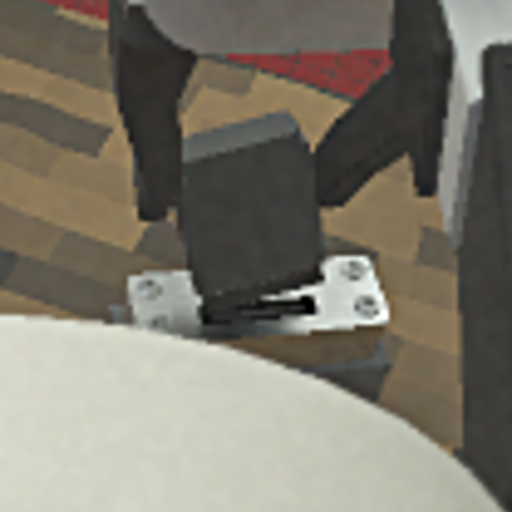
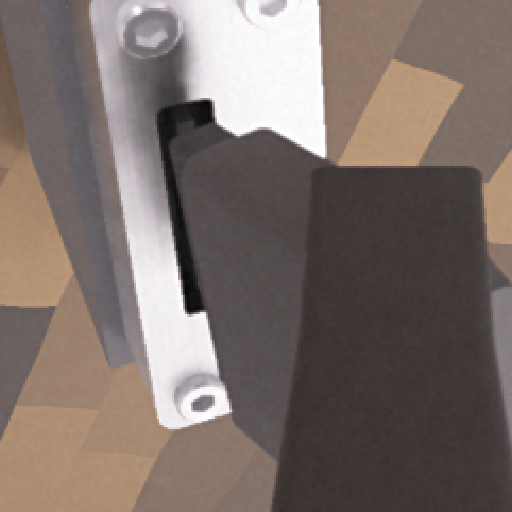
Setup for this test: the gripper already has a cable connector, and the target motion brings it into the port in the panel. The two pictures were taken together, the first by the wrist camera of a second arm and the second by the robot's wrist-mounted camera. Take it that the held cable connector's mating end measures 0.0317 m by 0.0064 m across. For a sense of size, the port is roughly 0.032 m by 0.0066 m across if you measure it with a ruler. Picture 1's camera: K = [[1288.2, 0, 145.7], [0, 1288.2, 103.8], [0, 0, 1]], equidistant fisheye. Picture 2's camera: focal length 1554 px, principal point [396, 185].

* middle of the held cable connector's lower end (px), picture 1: [263, 291]
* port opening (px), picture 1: [258, 310]
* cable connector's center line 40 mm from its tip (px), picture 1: [238, 165]
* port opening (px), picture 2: [198, 212]
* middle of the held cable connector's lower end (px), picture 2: [219, 256]
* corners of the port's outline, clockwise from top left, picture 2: [154, 110], [213, 95], [236, 302], [184, 318]
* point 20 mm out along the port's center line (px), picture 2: [254, 328]
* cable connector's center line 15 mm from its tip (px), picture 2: [289, 307]
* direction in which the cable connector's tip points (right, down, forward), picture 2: [-0.57, -0.32, 0.76]
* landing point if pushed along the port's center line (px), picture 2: [198, 212]
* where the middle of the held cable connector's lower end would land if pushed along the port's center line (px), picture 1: [258, 310]

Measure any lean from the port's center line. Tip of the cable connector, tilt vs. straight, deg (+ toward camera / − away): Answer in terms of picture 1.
6°

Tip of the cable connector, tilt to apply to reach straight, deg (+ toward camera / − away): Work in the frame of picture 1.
-6°
